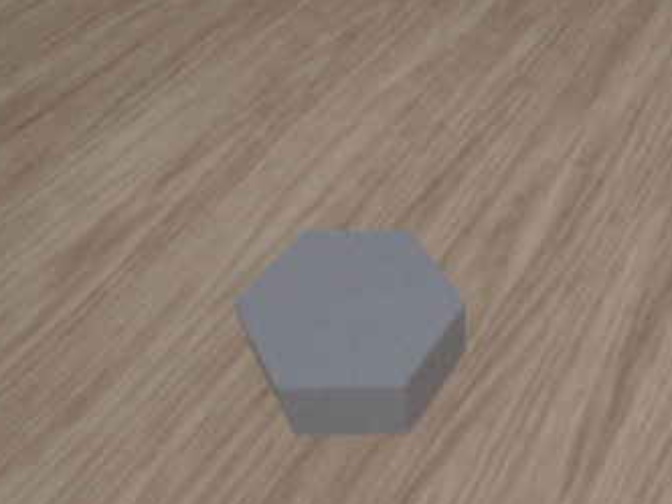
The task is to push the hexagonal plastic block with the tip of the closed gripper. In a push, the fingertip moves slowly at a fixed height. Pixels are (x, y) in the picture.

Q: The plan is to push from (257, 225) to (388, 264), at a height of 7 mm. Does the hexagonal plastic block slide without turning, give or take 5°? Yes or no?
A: No
